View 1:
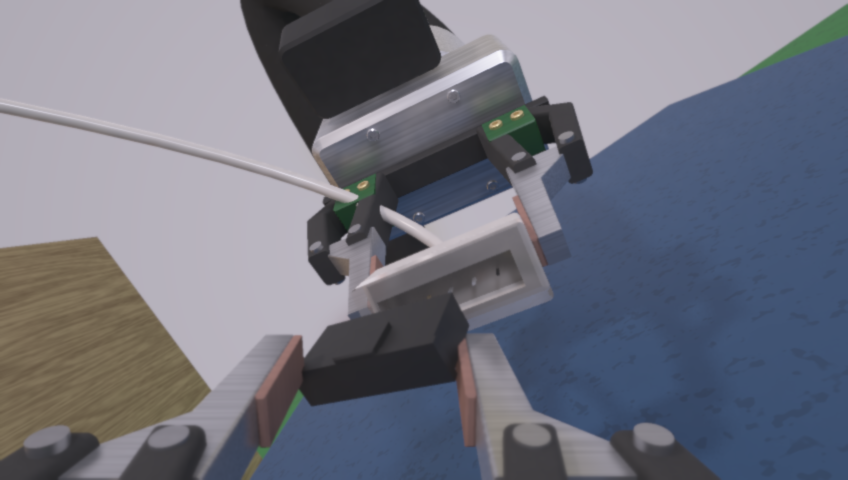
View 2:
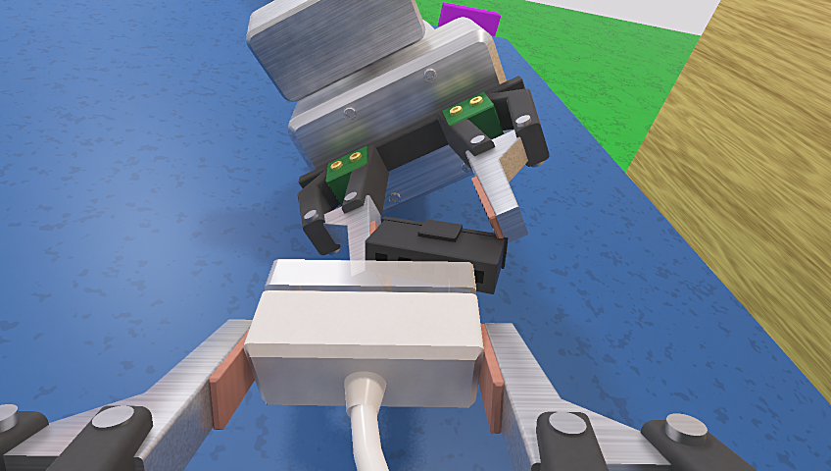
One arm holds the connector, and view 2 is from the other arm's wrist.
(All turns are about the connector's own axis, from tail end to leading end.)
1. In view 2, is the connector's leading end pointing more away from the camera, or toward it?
toward
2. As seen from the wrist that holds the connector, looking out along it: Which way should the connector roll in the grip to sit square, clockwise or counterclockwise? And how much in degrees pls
clockwise, 28°
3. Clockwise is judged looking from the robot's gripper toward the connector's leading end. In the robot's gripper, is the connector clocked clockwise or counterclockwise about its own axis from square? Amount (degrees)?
counterclockwise, 28°
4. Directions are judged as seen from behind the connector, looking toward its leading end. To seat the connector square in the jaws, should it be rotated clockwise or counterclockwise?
clockwise
